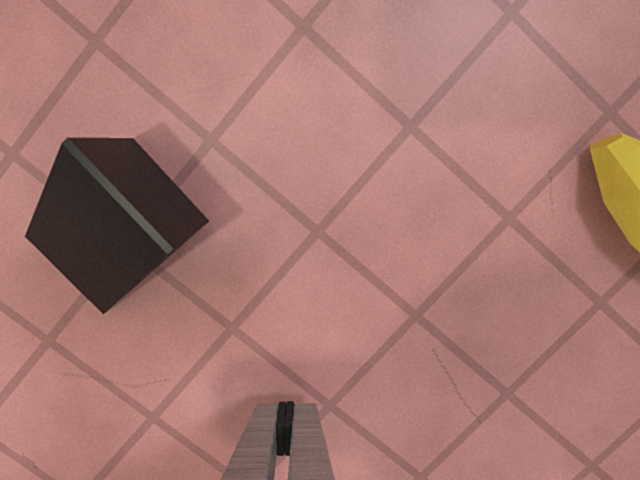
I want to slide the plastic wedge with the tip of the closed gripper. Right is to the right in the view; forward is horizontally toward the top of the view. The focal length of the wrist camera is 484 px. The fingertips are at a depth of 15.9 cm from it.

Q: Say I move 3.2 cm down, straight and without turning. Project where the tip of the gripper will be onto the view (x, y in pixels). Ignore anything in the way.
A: [291, 370]

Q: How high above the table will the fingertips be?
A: -2.0 cm

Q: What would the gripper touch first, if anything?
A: The table
